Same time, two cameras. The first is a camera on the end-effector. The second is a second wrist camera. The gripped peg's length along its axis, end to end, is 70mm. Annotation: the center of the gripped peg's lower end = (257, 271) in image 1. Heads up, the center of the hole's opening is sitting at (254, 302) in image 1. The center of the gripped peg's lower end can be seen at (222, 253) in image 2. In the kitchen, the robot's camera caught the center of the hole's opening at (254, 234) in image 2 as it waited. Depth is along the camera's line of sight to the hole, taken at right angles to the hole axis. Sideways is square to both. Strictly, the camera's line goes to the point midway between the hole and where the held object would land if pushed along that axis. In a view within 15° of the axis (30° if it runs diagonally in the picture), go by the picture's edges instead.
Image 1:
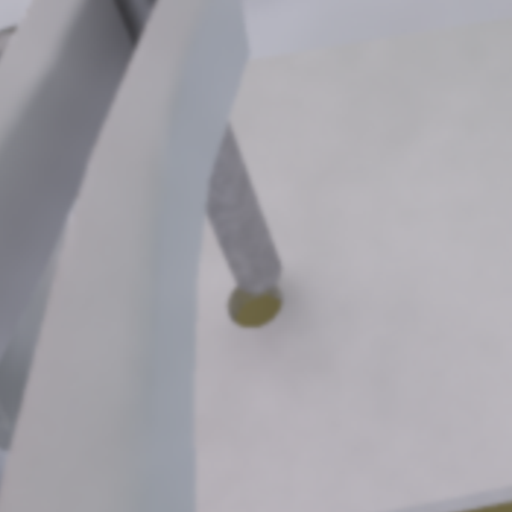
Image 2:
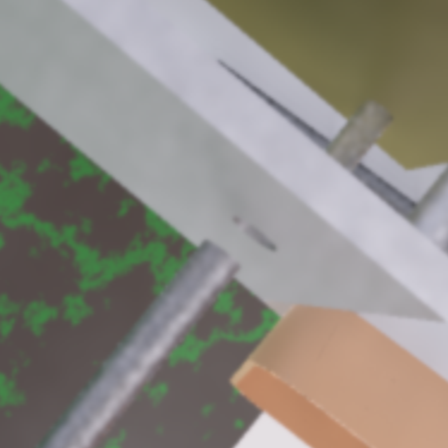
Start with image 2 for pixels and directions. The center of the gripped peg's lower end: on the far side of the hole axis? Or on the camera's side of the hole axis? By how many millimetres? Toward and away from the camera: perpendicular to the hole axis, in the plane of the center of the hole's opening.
2 mm to the far side

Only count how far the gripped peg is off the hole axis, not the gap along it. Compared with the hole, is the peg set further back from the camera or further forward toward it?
Further back

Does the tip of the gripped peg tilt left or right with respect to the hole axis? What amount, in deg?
0°
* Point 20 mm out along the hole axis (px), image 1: (220, 219)
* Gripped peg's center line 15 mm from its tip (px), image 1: (232, 207)
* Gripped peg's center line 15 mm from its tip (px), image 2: (143, 350)
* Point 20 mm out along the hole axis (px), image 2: (147, 365)
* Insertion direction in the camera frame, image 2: [0.63, -0.78, -0.02]
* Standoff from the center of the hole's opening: 4 mm
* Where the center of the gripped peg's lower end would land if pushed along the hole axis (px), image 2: (243, 228)
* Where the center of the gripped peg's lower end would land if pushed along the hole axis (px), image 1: (263, 286)

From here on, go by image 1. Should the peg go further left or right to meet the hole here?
left

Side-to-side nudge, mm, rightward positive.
-2 mm

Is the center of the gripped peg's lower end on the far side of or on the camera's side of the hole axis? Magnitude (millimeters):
1 mm to the far side
